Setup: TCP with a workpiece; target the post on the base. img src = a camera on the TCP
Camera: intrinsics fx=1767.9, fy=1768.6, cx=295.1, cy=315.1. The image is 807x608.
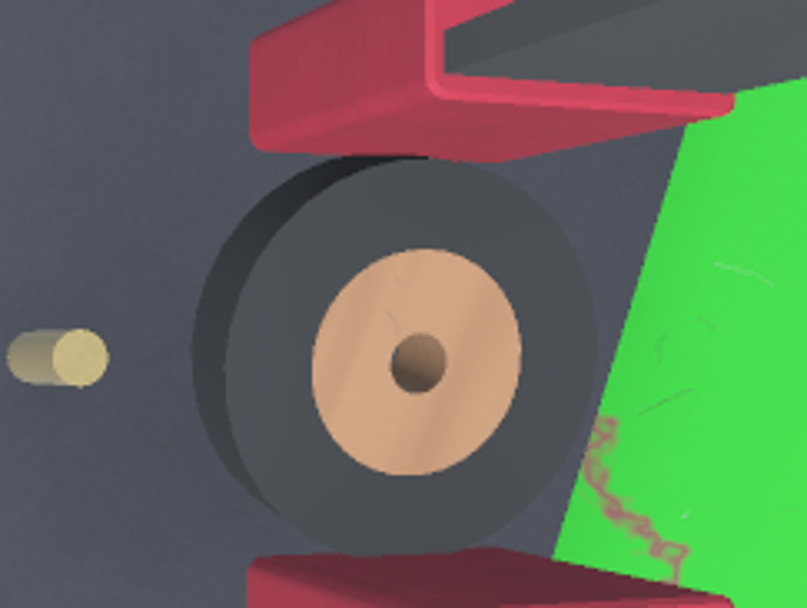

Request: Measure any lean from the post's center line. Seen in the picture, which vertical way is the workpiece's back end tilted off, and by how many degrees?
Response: Down, 10°
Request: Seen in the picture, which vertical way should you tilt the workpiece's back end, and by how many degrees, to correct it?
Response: Up, 10°
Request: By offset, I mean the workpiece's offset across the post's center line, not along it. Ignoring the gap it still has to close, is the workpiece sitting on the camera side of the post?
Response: No
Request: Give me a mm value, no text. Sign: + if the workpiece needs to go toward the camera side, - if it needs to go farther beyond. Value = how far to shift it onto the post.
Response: 26.1
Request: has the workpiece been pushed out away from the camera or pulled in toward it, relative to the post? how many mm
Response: pushed out away from the camera, 26.1 mm
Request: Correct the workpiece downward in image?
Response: Yes
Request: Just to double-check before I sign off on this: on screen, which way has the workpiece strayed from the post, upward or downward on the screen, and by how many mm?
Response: Upward, 1.2 mm
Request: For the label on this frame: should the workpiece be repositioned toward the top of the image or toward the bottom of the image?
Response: Bottom
